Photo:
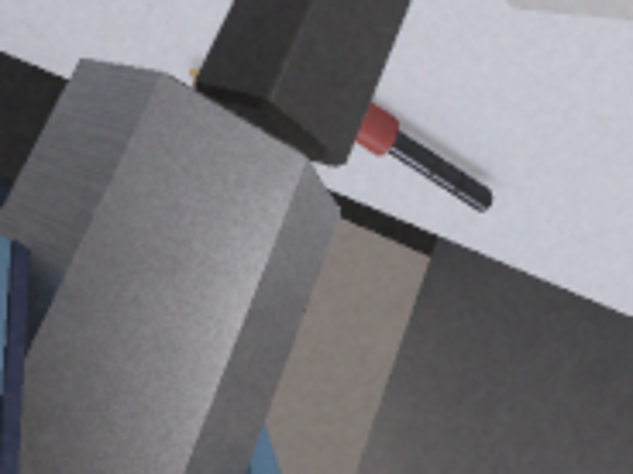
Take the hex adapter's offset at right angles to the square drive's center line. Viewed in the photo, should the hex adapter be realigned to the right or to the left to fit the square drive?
Right

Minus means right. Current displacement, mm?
4.9 mm
